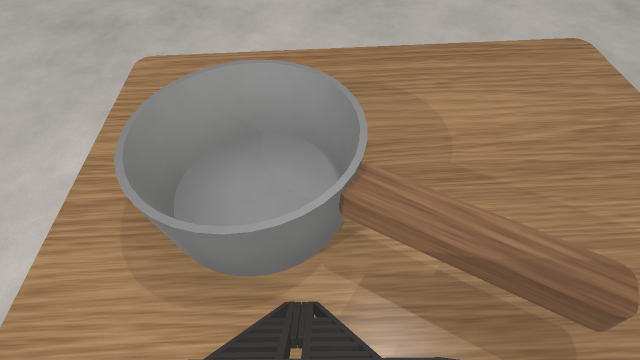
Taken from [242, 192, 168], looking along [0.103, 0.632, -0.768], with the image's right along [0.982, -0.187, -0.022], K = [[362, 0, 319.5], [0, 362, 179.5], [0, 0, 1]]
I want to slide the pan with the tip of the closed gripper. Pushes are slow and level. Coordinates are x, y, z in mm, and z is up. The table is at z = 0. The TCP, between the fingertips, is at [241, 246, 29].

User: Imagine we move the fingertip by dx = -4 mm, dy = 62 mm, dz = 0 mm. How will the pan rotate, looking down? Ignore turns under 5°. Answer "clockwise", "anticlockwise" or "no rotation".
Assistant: no rotation

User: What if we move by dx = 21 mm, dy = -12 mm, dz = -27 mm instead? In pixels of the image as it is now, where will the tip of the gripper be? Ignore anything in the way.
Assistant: [358, 348]
